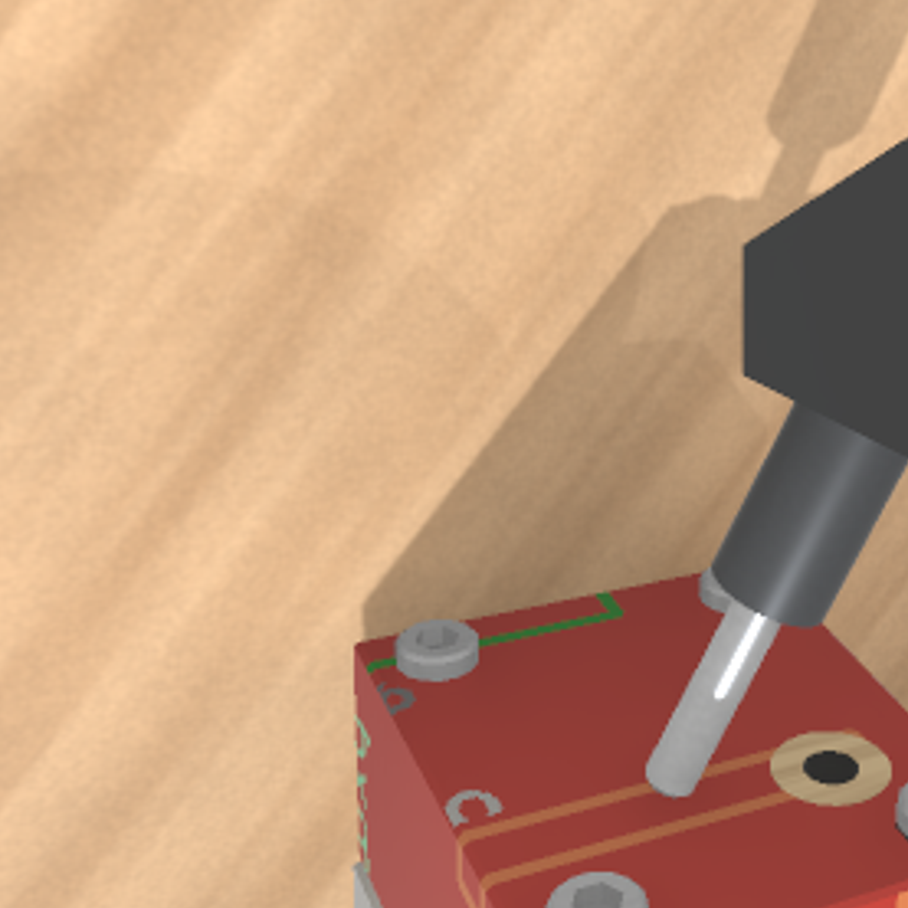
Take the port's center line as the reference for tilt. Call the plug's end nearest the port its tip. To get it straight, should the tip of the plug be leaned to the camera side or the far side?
Lean it 5° to the far side.
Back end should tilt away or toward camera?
toward
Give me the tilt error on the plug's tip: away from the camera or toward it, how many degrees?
Toward the camera, 5°
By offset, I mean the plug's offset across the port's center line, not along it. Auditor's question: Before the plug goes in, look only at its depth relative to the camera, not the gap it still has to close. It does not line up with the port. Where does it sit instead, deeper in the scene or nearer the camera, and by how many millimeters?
Nearer the camera, 4.1 mm
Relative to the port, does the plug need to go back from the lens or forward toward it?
Back from the lens, 4.1 mm.
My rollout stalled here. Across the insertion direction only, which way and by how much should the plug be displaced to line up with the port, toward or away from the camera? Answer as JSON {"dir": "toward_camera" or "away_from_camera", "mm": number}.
{"dir": "away_from_camera", "mm": 4.1}
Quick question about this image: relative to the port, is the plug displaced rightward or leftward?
It's displaced leftward.
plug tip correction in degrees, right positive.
22
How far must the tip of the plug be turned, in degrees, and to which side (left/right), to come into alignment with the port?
22 degrees, right
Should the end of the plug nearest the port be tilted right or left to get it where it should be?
right
